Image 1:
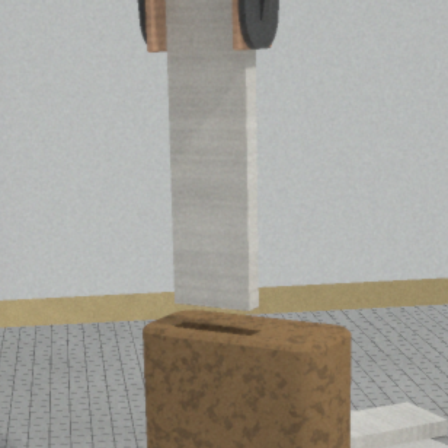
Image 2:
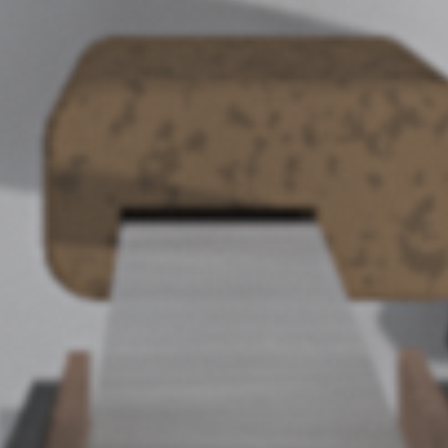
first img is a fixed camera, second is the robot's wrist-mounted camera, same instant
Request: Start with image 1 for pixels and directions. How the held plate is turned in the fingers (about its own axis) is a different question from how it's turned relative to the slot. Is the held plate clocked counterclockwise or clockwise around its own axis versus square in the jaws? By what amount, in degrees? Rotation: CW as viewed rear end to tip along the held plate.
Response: 0°
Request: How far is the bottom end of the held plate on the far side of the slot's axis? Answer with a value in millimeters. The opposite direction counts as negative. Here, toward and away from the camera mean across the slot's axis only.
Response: 0
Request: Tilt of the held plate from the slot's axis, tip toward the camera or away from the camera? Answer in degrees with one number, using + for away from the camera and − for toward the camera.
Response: 0
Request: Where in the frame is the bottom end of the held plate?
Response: (216,305)
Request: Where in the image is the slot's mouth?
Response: (216,328)
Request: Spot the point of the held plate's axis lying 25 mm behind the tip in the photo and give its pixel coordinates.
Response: (214,225)
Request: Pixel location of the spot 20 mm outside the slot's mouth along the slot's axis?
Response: (215,265)
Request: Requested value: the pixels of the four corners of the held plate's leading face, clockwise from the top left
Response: (174,303), (184,299), (258,307), (249,311)
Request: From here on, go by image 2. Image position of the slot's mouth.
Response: (218,232)
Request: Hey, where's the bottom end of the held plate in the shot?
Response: (219,245)
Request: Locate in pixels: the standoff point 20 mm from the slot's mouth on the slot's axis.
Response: (222,268)
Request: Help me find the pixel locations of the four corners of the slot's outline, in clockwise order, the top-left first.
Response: (120,207), (316,207), (316,258), (119,258)
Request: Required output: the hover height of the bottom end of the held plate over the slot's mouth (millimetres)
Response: 7 mm
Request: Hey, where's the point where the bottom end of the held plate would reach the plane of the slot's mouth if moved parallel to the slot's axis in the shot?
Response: (218,232)
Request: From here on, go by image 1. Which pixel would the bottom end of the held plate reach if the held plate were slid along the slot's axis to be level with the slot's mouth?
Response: (216,328)
